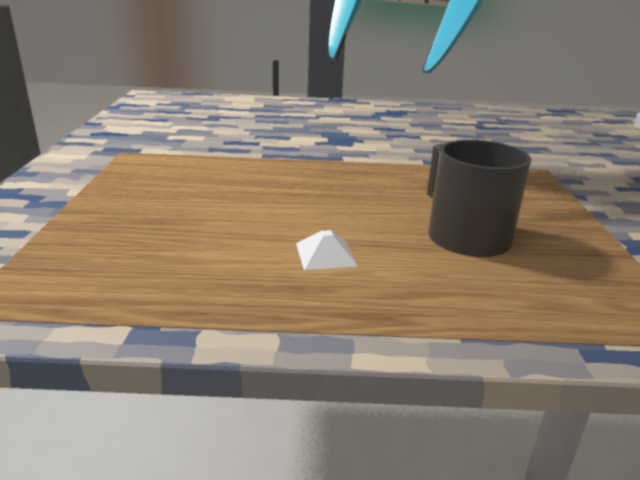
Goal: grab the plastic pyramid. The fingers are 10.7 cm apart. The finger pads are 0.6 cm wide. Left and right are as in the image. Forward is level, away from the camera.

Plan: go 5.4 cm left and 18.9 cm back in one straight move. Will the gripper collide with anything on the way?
No
